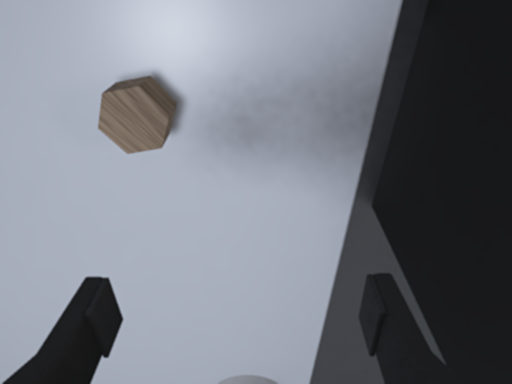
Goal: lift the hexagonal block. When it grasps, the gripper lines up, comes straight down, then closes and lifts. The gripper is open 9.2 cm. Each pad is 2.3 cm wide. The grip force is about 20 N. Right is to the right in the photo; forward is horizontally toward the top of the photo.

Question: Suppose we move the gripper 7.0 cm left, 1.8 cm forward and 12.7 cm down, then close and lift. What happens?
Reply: It's held firmly, and lifts cleanly.

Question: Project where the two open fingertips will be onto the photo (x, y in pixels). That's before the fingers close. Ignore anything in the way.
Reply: (71, 125) and (211, 123)

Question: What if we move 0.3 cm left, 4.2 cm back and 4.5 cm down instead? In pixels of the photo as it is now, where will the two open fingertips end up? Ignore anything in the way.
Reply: (155, 286) and (323, 284)

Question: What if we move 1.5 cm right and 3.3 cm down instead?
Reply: (174, 241) and (378, 239)

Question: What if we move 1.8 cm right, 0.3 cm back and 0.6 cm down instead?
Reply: (167, 291) and (402, 289)

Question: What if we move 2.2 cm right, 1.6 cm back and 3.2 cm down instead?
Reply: (193, 268) and (387, 266)

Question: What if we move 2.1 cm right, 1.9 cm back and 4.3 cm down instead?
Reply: (194, 257) and (377, 255)

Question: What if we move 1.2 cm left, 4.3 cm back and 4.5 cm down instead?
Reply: (140, 287) and (308, 285)
